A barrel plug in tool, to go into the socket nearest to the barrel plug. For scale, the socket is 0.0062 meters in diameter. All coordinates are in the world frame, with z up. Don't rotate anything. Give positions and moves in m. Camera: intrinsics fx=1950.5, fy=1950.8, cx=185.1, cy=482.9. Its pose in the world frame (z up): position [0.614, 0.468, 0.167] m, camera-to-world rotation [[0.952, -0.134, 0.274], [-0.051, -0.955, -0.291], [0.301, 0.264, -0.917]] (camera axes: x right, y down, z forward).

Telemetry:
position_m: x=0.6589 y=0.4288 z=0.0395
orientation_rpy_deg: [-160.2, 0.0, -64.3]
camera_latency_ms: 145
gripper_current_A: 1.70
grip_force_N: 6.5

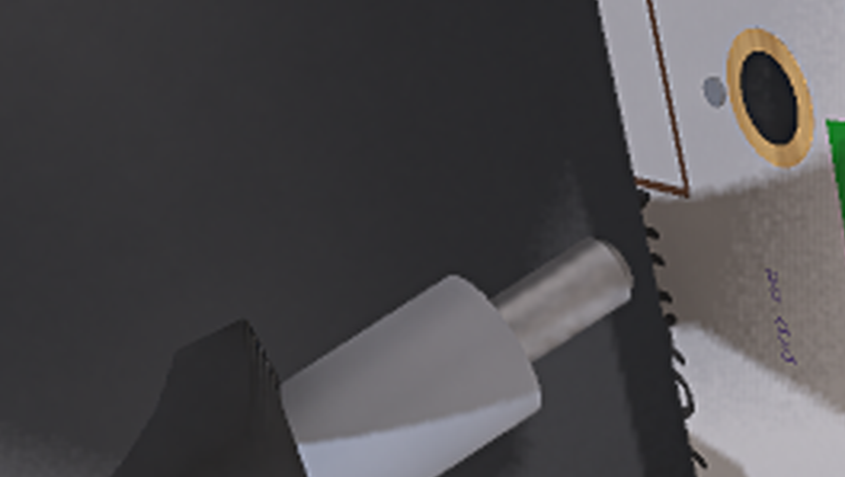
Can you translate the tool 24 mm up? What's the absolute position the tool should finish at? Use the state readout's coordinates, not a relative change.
x=0.6589 y=0.4288 z=0.0635

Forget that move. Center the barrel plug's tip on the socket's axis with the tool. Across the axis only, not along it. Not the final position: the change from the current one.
x=-0.0031 y=0.0123 z=0.0176
